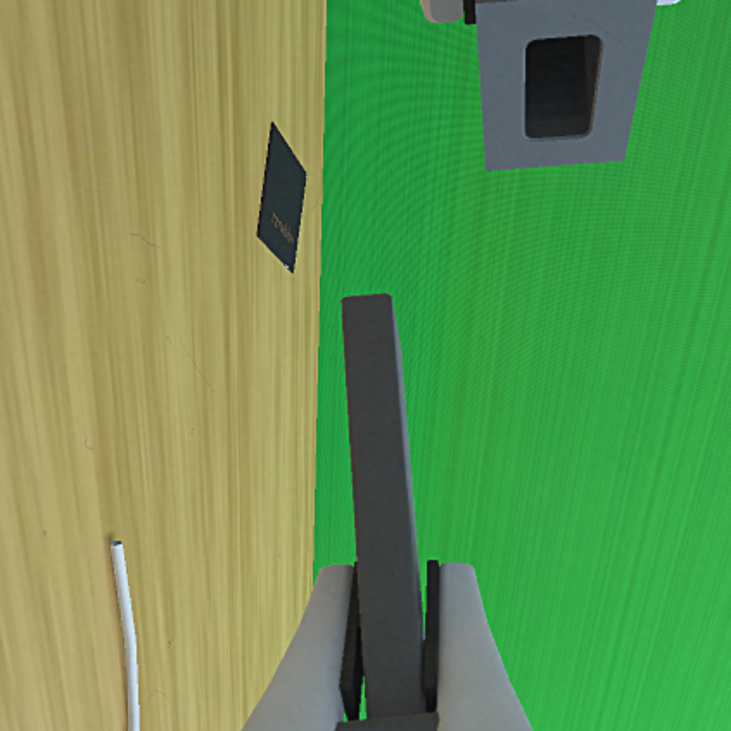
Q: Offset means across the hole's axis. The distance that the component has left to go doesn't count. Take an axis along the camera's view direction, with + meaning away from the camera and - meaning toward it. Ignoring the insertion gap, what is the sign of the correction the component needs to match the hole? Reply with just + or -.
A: -
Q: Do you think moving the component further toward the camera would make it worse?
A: No
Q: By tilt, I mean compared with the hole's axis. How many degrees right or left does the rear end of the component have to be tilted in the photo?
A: 2.9° left.
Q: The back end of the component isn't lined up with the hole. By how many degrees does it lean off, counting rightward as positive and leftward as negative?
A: +2.9°
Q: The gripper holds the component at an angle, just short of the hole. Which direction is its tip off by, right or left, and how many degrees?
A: Left, 2.9 degrees
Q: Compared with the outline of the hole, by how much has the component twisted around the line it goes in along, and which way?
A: Clockwise, 3.4°.
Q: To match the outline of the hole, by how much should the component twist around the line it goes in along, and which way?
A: Anticlockwise, 3.4°.
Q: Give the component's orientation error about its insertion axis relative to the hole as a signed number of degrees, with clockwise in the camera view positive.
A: 3.4°
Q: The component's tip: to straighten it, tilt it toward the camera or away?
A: Toward, by 10.1°.
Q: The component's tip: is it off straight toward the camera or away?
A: Away, by 10.1°.
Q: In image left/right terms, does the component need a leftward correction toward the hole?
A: No
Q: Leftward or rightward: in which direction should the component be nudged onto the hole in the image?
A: Rightward
